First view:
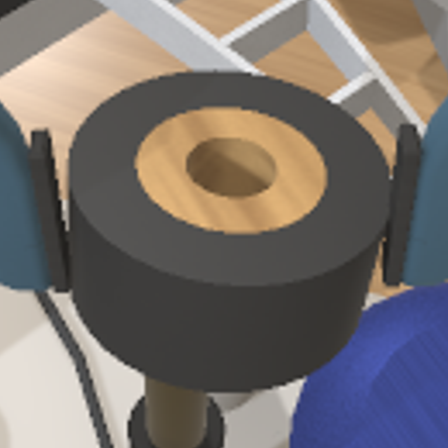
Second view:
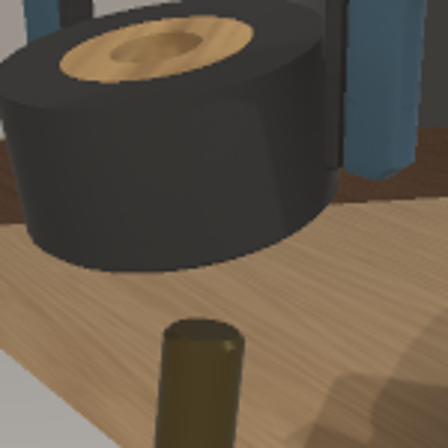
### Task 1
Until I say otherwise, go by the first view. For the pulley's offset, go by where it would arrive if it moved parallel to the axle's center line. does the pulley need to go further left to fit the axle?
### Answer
yes
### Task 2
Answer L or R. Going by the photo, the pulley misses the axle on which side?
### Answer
R
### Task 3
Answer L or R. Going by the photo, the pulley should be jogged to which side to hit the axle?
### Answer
L
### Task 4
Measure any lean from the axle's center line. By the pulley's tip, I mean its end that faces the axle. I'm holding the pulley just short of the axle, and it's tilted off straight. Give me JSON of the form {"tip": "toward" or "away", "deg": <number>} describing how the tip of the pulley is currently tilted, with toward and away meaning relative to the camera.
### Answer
{"tip": "toward", "deg": 17.3}
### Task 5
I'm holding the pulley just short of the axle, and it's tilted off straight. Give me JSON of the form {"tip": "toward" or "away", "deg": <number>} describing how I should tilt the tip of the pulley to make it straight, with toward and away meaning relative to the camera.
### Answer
{"tip": "away", "deg": 17.3}
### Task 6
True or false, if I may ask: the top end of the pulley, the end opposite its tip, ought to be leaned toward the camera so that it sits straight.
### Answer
True
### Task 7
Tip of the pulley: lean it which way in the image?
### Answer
Right
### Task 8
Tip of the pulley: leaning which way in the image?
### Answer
Left
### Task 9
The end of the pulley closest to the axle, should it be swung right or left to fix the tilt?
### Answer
It should be swung right.
